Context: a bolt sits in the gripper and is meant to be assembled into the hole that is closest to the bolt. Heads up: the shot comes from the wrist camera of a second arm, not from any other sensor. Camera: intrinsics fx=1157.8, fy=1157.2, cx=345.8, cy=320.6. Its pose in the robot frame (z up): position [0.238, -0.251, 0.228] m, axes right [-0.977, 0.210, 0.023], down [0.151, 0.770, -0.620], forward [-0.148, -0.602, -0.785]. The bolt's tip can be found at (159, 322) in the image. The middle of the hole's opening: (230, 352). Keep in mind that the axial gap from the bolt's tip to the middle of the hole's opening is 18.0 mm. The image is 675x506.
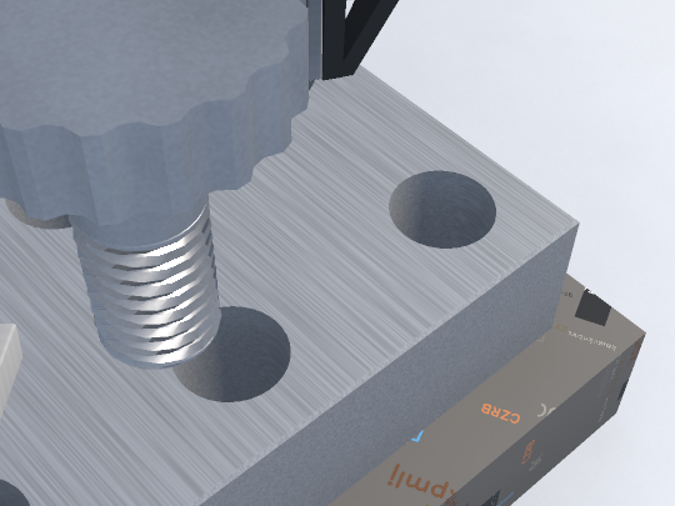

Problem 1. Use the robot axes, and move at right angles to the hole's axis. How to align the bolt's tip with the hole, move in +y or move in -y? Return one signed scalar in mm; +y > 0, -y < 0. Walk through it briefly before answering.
Move right ≈ 11.0 mm, along [-1.00, 0.03, 0.00]
Move away from the camera ≈ 5.8 mm, along [-0.03, -1.00, 0.00]
y: 11.0 × 0.03 + 5.8 × -1.0 = -5.5 mm
Answer: -5.5
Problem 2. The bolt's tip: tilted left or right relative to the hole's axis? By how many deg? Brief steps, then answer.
Tip at (159, 322)
50 mm back along its center line: (116, 69)
If it were straight, that would be at (117, 73)
The difference has a component of 0.8 px left
At about 8.17 px/mm, that's 0.8 / 8.17 = 0.1 mm
Its back end leans asin(0.1 / 50) = 0° that way
Answer: 0°
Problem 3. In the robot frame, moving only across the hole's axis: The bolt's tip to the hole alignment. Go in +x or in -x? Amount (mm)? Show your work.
Move right ≈ 11.0 mm, along [-1.00, 0.03, 0.00]
Move away from the camera ≈ 5.8 mm, along [-0.03, -1.00, 0.00]
x: 11.0 × -1.0 + 5.8 × -0.03 = -11.2 mm
Answer: -x, 11.2 mm
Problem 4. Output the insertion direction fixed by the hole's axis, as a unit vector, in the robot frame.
[0.00, 0.00, -1.00]
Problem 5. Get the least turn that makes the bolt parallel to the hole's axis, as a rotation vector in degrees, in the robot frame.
[-1, 0, 0]
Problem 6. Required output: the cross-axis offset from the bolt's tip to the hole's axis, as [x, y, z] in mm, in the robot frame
[-11.2, -5.4, 0.0]
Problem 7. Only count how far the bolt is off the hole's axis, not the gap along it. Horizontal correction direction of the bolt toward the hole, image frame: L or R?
R
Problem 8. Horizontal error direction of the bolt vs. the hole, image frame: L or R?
L
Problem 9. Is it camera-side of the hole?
Yes.
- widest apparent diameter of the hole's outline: 120 px
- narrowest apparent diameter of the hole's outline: 95 px
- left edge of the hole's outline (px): (170, 360)
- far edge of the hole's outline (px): (224, 306)
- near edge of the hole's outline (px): (238, 401)
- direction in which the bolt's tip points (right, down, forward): [-0.02, 0.63, 0.78]
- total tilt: 1°
